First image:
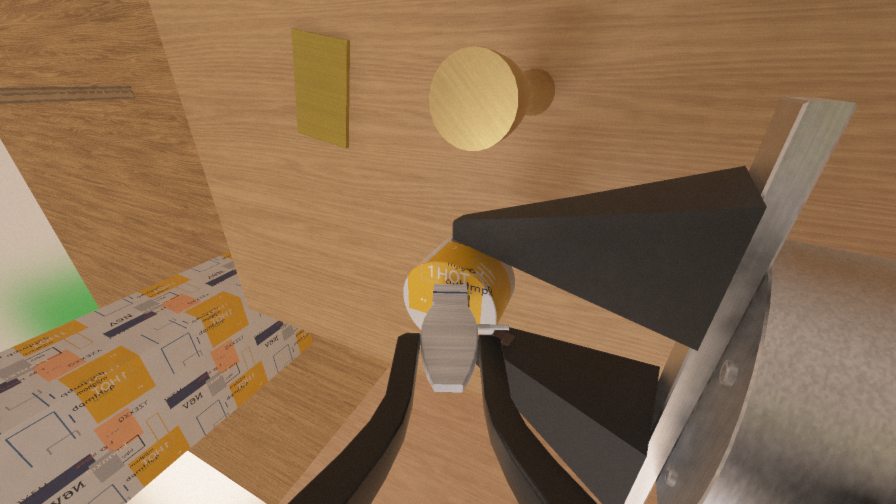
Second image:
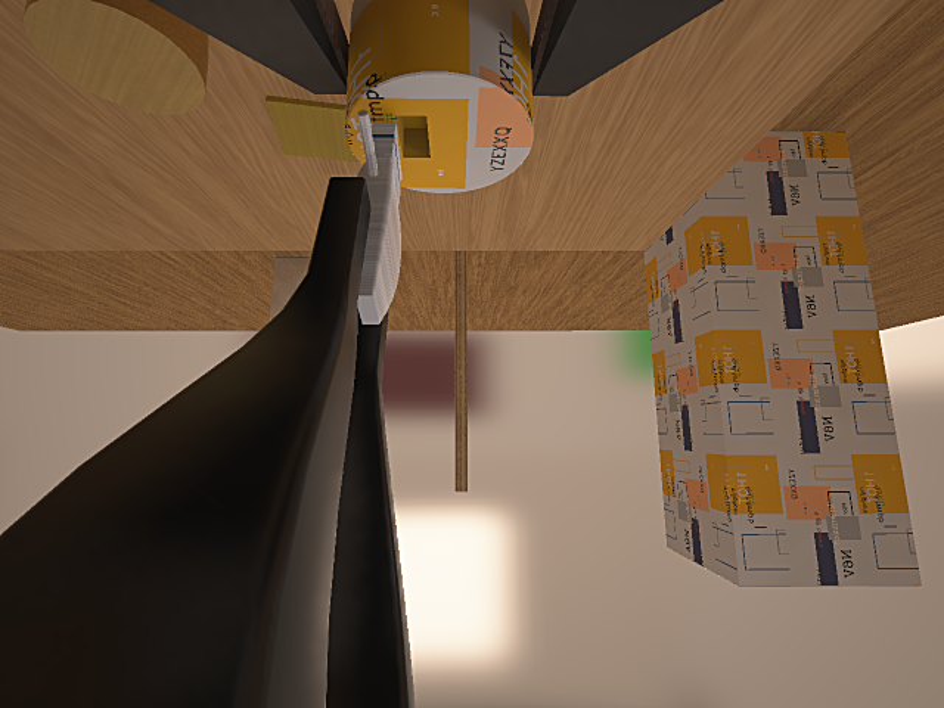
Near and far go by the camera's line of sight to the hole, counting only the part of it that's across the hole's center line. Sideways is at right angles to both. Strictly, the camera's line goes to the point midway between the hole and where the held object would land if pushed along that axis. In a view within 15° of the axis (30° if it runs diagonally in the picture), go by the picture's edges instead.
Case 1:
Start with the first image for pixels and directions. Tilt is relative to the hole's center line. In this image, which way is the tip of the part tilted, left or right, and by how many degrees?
Left, 21 degrees
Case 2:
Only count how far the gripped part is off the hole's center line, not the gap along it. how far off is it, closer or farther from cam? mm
closer, 4 mm
